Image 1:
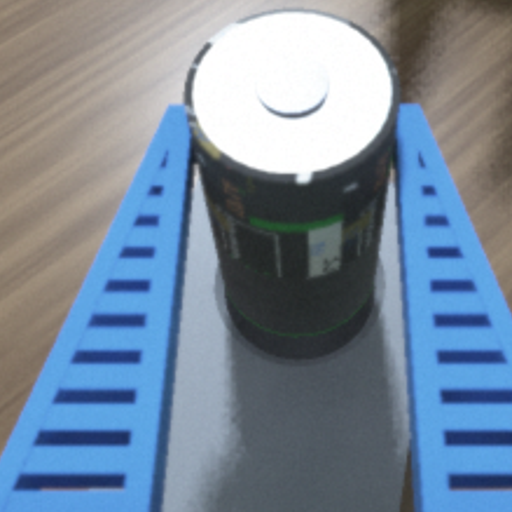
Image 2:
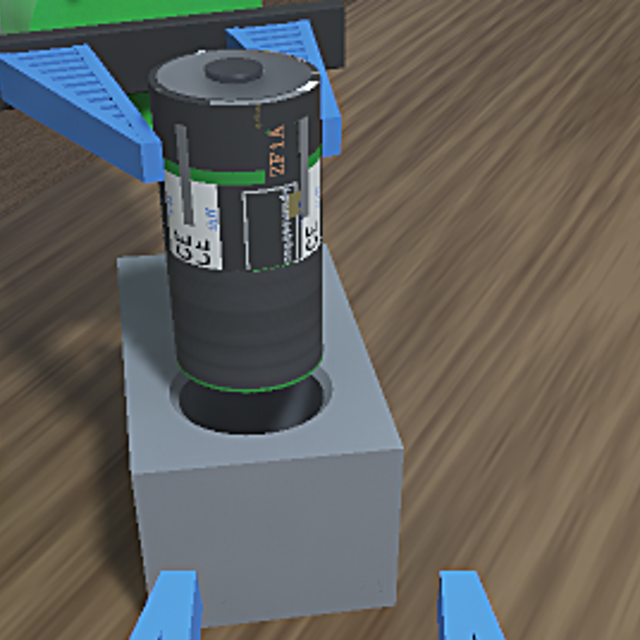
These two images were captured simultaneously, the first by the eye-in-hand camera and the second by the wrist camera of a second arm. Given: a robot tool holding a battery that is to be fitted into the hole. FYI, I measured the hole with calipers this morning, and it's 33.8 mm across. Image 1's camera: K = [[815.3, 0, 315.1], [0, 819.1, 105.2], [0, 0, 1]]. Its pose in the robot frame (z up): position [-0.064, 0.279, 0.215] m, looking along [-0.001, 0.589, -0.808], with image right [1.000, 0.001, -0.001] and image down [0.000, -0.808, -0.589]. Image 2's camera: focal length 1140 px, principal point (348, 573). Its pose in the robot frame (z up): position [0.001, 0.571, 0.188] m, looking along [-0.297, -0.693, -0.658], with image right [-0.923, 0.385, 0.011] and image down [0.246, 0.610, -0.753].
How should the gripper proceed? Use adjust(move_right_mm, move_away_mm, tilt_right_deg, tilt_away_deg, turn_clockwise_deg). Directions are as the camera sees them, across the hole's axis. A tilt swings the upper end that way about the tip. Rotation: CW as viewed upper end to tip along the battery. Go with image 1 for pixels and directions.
adjust(0.0, -0.4, 0, 0, 0)
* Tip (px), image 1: (299, 261)
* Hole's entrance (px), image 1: (299, 281)
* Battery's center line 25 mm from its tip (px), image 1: (296, 203)
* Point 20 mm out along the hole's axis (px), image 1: (298, 239)
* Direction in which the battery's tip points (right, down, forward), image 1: [0.00, 0.58, 0.81]
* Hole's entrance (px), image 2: (251, 388)
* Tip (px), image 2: (250, 355)
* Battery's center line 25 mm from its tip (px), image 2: (244, 250)
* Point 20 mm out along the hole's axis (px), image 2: (247, 310)
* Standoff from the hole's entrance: 9.2 mm
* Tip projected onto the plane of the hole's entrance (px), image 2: (251, 389)
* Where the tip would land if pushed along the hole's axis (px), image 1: (299, 279)
